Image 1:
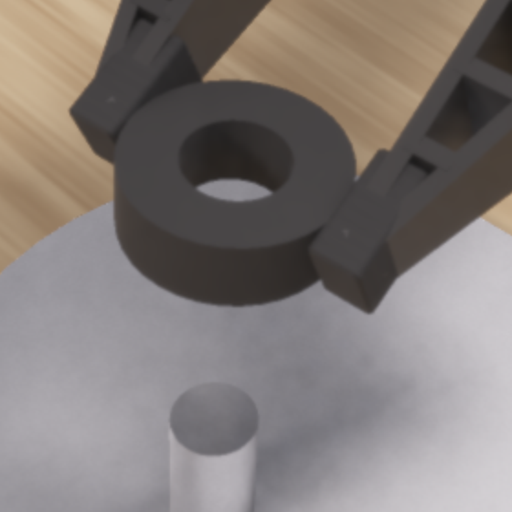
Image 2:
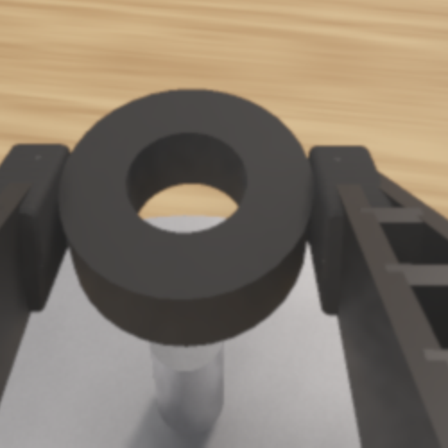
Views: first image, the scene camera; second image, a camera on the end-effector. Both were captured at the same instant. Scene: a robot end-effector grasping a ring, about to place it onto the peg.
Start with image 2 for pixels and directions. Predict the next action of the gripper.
Swing the ring's top 3° away from the camera, pivoting on its bottom. Move the ring 2 mm left and 7 mm away from the camera. Then slide it straight on.
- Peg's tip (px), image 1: x=214, y=418
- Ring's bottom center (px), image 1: x=232, y=219
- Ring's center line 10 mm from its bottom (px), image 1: x=235, y=170
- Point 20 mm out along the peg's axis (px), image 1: x=215, y=341
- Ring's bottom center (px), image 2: x=189, y=230
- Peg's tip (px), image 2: x=186, y=333
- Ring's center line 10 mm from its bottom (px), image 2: x=187, y=188
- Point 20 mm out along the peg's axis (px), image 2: x=181, y=272
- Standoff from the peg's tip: 41 mm
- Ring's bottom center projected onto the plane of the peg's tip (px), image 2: x=197, y=367
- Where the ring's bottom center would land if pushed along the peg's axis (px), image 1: x=227, y=385
